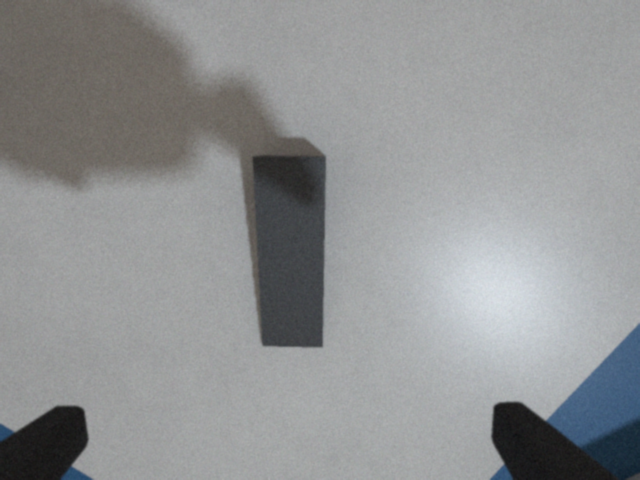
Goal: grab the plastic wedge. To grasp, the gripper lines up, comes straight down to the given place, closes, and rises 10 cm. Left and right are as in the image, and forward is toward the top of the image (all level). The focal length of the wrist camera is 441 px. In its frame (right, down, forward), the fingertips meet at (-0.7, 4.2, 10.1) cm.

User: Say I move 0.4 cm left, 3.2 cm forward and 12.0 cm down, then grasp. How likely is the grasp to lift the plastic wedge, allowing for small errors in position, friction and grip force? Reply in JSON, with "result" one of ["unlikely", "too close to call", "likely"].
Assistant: {"result": "likely"}

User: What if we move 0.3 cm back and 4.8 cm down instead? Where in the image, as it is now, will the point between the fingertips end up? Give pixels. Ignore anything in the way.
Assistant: (300, 343)

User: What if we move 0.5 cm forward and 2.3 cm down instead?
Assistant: (294, 355)
